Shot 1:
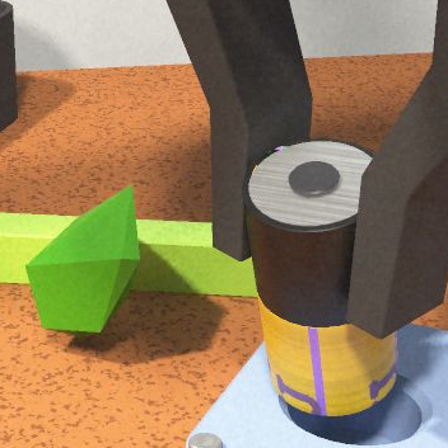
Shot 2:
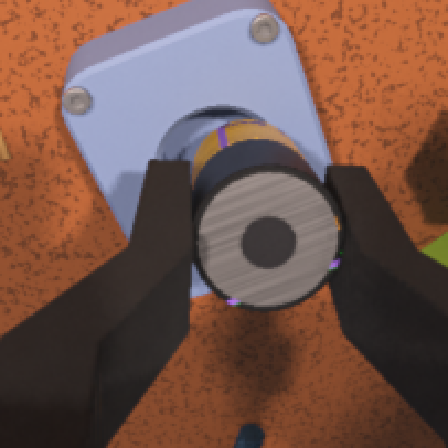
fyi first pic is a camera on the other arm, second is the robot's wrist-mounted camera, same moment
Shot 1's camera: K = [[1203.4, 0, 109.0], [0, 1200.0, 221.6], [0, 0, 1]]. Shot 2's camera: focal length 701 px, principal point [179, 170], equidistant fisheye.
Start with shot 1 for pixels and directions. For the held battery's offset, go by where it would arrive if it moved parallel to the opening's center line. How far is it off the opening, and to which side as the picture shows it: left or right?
4.8 mm to the left
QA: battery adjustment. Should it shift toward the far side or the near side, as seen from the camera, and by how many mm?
Near side, 3.6 mm
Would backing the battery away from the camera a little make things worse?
Yes
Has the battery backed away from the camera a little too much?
Yes
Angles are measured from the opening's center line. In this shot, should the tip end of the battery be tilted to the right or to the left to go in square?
It should be tilted to the left.
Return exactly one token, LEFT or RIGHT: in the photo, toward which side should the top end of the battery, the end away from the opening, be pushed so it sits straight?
RIGHT
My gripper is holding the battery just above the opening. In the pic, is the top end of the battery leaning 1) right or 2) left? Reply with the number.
2
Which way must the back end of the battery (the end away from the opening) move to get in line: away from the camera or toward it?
Away from the camera
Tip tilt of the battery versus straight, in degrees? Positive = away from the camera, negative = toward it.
+18°
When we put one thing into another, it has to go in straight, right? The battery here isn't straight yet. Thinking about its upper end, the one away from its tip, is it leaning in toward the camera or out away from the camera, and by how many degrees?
In toward the camera, 18 degrees.
